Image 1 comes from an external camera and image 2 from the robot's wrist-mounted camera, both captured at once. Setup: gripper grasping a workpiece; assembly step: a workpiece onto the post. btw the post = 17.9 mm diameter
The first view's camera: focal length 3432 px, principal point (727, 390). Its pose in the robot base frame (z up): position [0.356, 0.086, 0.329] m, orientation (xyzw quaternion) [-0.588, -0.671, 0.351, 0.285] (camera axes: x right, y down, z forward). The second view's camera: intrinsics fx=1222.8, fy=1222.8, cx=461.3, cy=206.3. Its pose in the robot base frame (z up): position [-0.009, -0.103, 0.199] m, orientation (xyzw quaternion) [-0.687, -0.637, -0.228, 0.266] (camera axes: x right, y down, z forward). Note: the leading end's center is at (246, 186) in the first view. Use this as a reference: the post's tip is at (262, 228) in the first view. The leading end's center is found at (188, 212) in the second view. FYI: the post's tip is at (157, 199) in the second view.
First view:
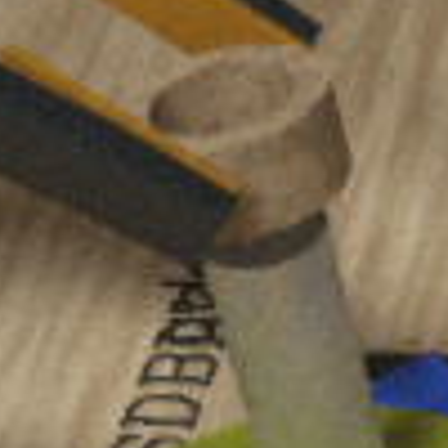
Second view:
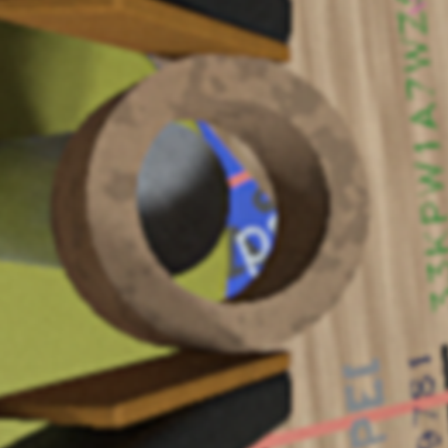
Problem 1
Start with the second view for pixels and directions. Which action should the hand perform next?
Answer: Tilt the workpiece's rear end 5° down in the image and 4° away from the camera, pivoting on its leading end. Shift the workpiece 1.4 mm up in the image. Then push it straight on.
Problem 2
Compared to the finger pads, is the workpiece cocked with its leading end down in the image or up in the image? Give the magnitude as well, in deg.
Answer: down, 5°
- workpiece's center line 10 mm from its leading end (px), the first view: (228, 121)
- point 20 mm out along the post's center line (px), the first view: (230, 107)
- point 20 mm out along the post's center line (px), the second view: (237, 198)
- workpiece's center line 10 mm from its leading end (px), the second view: (224, 204)
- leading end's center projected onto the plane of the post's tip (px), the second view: (158, 212)
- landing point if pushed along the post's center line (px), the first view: (259, 235)
